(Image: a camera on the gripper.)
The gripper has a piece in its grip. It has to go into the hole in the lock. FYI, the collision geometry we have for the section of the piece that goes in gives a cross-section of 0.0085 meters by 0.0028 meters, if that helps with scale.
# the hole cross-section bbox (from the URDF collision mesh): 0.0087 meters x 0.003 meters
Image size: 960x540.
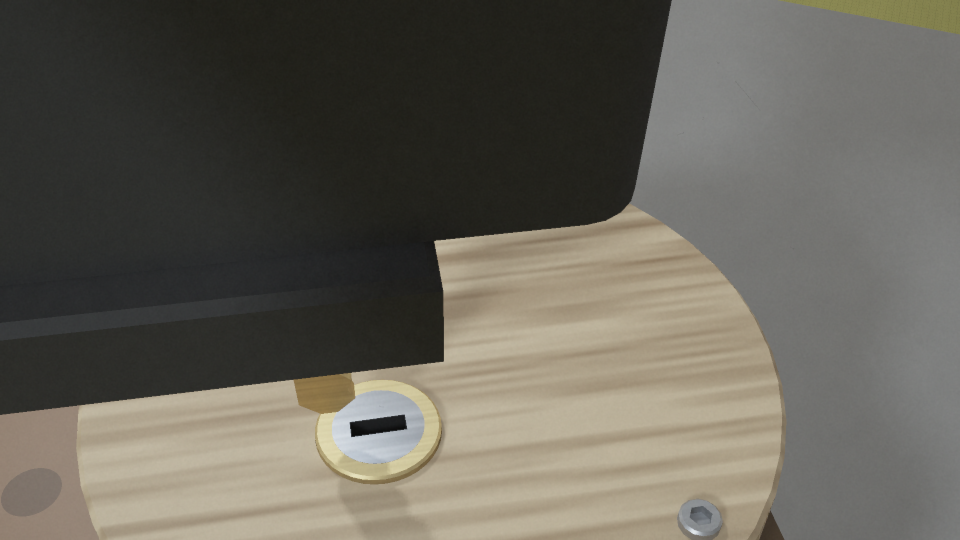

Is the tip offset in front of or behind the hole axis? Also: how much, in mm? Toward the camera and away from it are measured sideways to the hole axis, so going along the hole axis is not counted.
0.0 mm
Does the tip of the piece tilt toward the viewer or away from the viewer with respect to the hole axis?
Away
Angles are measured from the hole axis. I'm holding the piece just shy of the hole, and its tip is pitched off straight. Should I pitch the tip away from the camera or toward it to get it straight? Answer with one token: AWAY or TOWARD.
TOWARD
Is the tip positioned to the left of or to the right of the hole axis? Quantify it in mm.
Left, 7.0 mm
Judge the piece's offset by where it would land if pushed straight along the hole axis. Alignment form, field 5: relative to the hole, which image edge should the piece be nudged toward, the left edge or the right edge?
Right edge
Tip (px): (329, 405)
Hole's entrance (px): (378, 425)
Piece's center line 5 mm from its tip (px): (325, 386)
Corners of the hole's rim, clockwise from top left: (349, 422), (404, 414), (407, 429), (351, 437)
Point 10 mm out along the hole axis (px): (374, 383)
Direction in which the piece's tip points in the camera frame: [-0.02, 0.66, 0.75]
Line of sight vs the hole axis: 39°
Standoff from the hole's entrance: 6.5 mm
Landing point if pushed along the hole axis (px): (333, 432)
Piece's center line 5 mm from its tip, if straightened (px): (326, 383)
